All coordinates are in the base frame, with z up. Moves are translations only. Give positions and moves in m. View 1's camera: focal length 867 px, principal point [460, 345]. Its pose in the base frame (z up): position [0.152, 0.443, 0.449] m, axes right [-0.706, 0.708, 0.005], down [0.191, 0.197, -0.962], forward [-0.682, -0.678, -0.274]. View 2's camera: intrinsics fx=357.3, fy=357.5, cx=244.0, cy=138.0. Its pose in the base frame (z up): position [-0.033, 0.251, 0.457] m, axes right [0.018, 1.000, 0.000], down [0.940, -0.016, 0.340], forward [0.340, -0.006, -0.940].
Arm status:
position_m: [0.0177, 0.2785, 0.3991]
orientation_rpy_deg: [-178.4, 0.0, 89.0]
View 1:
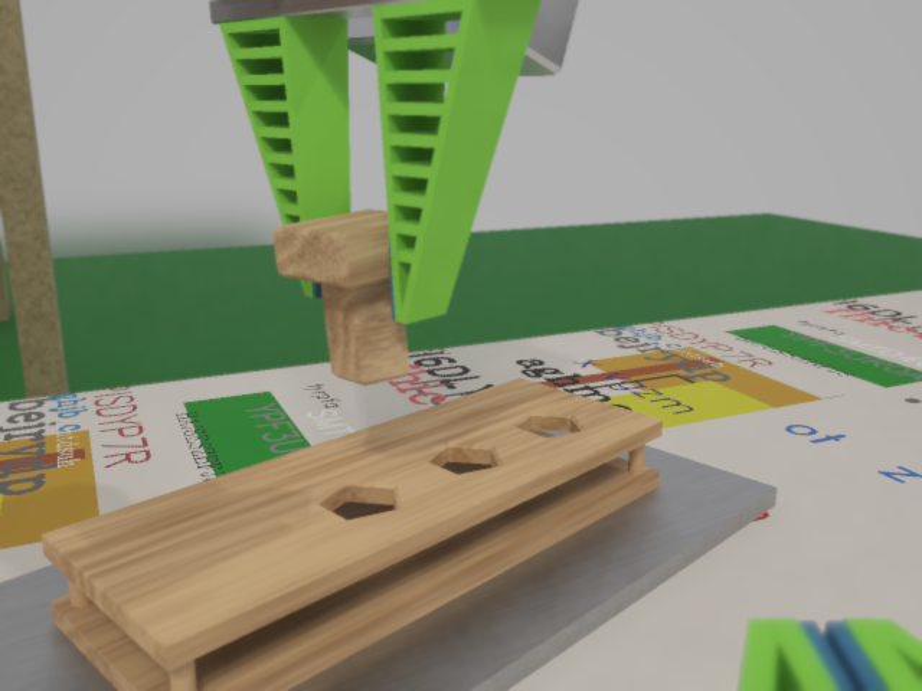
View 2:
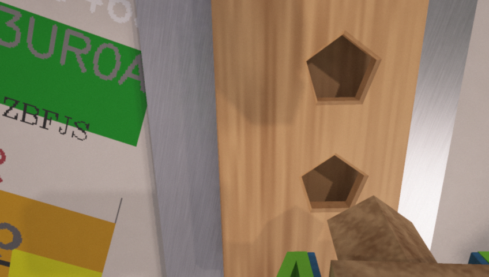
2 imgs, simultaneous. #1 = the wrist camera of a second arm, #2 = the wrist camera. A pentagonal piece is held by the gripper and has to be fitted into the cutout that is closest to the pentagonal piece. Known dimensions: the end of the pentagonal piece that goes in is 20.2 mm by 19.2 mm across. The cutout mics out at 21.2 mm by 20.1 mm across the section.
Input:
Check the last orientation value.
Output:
[-178.4, 0.0, 89.0]
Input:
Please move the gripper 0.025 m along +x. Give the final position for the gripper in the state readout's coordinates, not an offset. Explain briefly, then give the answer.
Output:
Now at [0.0177, 0.2785, 0.3991]
Move by [0.0250, 0.0000, 0.0000]
x: 0.0177 + 0.0250 = 0.0427
y: 0.2785 + 0.0000 = 0.2785
z: 0.3991 + 0.0000 = 0.3991
Final answer: [0.0427, 0.2785, 0.3991]
